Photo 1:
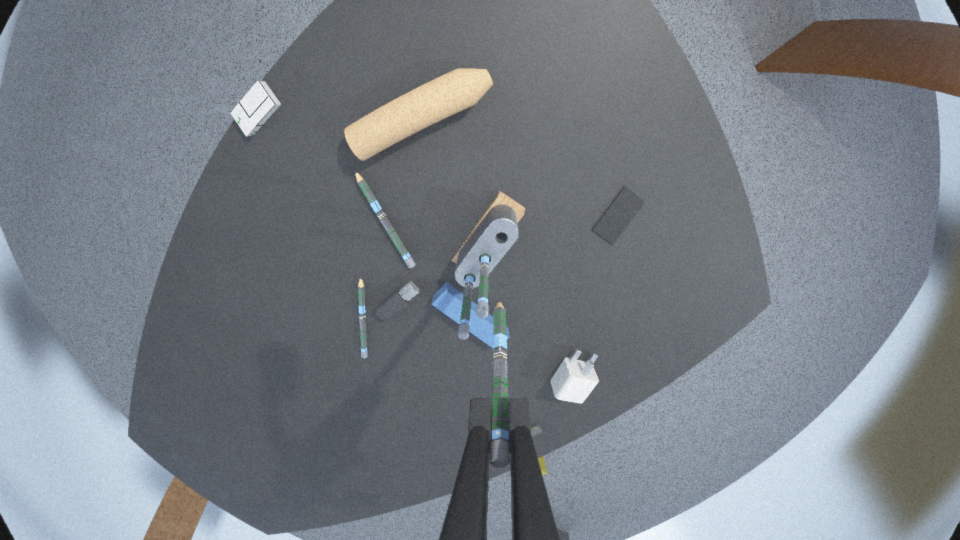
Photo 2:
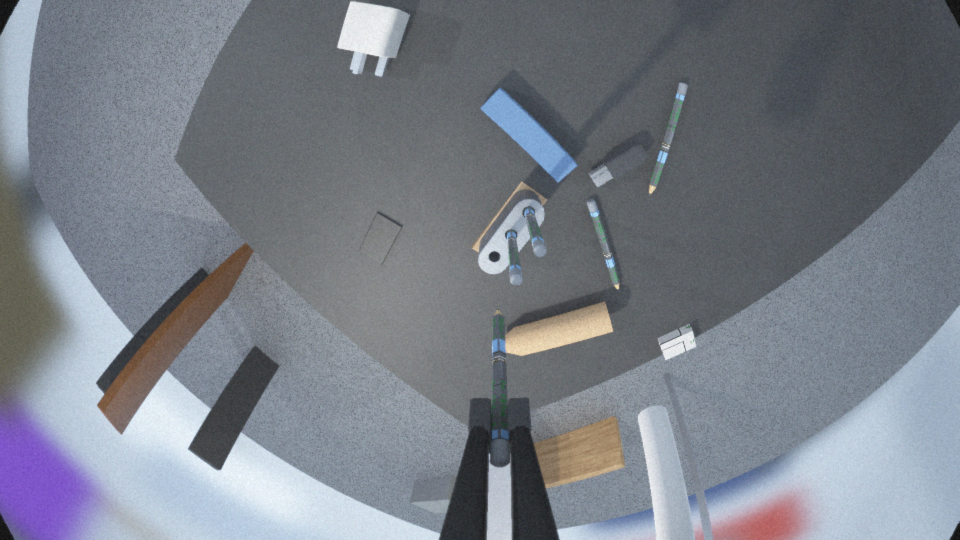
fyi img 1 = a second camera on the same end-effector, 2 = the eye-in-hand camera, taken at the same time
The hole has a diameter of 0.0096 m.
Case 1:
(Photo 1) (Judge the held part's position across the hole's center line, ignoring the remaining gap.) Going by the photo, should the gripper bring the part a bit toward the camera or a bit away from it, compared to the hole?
A bit toward the camera, 3 mm.
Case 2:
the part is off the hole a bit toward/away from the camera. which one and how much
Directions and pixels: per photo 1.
away, 3 mm
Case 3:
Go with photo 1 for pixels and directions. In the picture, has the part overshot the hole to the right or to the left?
It has overshot to the left.
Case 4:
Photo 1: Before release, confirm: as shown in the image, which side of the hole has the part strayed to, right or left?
Left
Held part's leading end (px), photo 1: [499, 301]
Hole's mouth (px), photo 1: [501, 237]
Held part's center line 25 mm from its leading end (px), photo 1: [499, 330]
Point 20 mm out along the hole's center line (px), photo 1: [502, 250]
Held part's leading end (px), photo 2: [498, 309]
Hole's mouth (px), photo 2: [494, 256]
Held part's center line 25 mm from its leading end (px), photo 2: [498, 336]
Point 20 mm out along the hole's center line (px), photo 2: [494, 268]
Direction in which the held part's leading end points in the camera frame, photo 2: [0.03, -0.48, 0.88]
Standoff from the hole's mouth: 76 mm
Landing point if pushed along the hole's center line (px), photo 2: [497, 253]
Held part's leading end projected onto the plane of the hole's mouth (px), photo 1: [498, 241]
